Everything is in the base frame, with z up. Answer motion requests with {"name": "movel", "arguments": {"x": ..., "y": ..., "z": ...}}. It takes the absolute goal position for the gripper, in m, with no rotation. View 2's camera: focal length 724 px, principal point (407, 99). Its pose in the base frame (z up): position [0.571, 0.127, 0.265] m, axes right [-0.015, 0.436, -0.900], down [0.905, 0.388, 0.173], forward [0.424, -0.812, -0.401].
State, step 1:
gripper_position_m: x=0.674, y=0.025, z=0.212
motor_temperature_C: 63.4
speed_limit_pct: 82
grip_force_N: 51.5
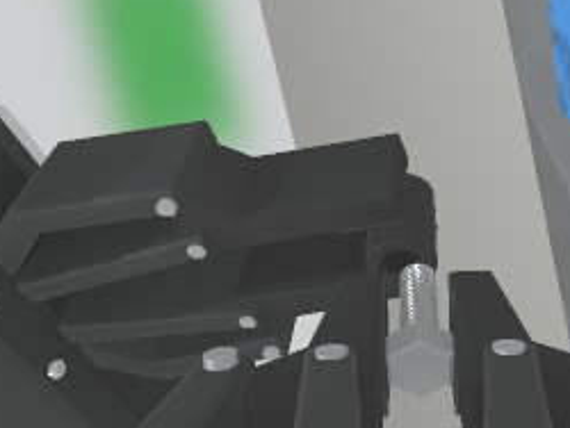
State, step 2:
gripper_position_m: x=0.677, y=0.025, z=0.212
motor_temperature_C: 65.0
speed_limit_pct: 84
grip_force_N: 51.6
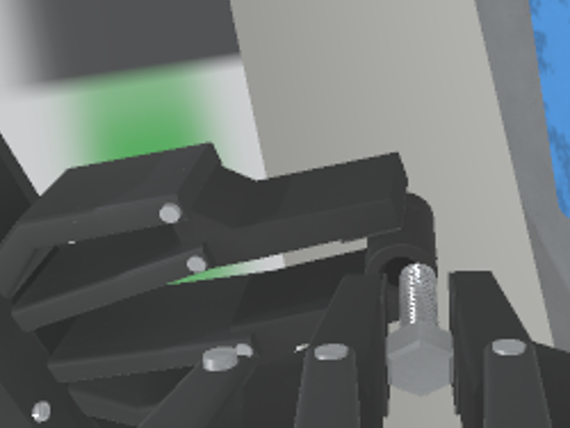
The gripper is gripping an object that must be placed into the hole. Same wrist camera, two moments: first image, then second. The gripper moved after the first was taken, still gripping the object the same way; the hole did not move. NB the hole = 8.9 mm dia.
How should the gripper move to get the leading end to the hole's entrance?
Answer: {"name": "movel", "arguments": {"x": 0.683, "y": 0.016, "z": 0.212}}
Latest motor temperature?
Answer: 65.0 C
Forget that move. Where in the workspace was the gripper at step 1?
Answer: x=0.674, y=0.025, z=0.212
